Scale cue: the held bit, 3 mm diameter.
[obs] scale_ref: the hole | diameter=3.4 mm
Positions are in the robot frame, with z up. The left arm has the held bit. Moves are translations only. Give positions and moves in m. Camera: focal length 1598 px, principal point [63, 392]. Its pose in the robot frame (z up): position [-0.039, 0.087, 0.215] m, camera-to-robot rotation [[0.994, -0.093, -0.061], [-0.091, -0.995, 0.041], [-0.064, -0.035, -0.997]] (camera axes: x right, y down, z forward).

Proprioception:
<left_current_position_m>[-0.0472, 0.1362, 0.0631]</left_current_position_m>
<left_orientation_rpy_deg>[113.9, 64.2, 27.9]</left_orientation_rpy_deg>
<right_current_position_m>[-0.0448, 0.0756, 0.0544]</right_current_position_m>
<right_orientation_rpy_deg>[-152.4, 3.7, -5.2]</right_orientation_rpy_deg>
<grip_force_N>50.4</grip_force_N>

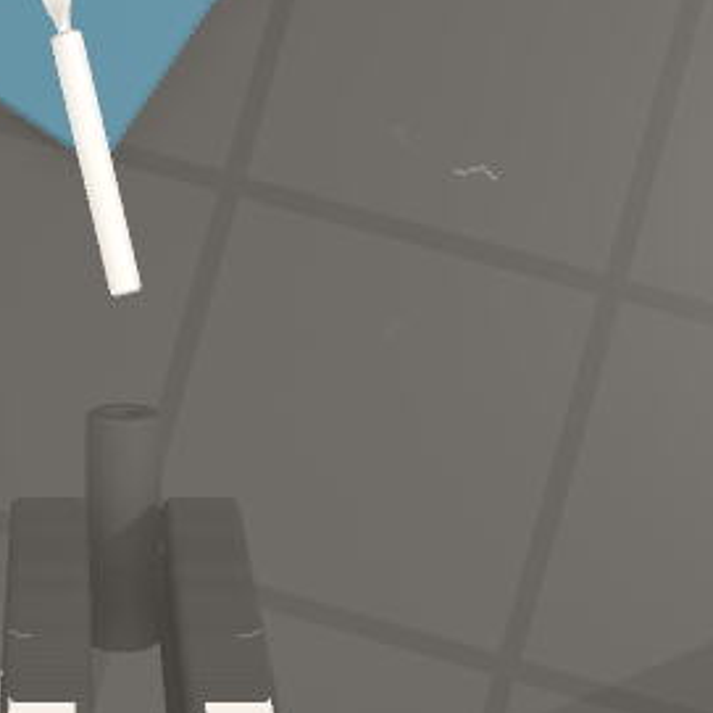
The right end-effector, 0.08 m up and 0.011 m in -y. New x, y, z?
[-0.0448, 0.0646, 0.1344]
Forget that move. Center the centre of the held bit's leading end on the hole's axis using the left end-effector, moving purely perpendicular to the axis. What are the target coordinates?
[-0.0473, 0.1365, 0.0619]
